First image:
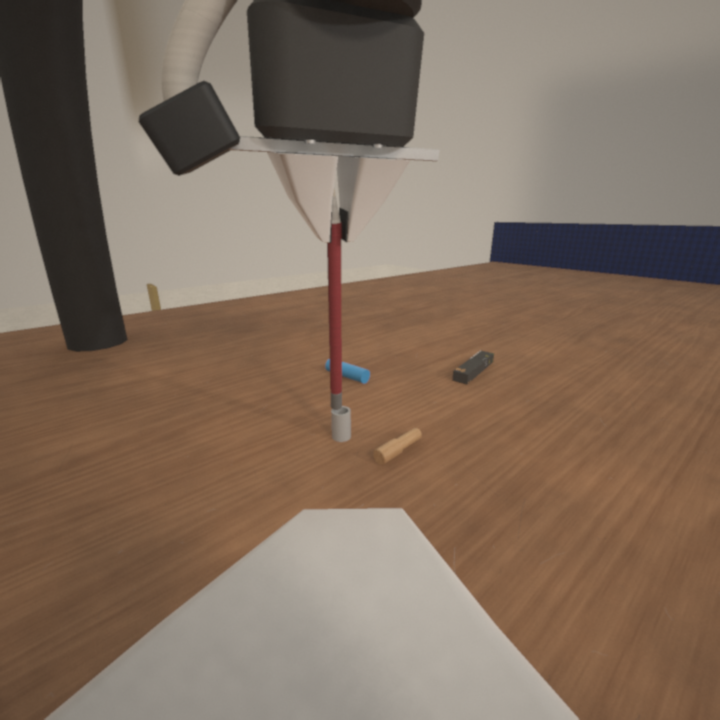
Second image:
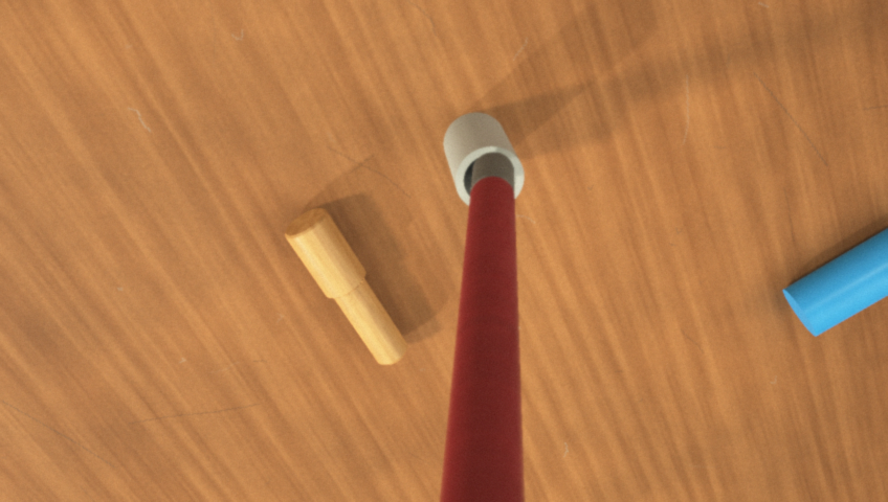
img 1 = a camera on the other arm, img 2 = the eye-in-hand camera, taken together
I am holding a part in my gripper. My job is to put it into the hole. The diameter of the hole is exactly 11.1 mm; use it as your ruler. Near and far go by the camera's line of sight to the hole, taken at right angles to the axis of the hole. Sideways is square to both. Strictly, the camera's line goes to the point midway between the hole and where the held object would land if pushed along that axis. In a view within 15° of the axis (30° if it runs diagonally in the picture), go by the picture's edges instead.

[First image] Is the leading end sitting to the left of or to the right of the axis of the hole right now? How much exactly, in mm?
left, 3.4 mm
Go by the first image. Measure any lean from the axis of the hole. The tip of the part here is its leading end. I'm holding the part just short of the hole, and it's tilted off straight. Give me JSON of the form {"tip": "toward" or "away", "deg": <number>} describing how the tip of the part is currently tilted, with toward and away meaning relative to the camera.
{"tip": "away", "deg": 10.2}
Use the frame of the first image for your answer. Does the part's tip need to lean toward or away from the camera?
It needs to lean toward the camera.
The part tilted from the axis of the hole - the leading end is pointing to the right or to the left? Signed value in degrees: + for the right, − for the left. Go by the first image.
-0.5
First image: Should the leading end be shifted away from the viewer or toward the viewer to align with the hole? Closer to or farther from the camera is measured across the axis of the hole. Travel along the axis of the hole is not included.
away
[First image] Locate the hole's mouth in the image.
[340, 410]
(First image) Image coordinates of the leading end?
[336, 407]
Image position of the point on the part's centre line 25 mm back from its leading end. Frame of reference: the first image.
[335, 379]
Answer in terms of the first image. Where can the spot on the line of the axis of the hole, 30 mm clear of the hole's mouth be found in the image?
[340, 373]
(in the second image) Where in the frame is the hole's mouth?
[489, 179]
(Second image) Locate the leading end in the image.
[493, 169]
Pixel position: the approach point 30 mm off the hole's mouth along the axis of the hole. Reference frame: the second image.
[516, 244]
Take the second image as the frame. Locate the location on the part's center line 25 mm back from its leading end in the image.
[491, 218]
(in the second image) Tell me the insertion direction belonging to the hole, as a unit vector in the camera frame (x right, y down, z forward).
[-0.11, -0.46, 0.88]
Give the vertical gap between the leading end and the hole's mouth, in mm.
3.4 mm
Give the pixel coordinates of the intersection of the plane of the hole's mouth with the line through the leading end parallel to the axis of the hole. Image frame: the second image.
[490, 163]
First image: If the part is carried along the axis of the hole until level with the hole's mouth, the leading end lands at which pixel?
[336, 411]
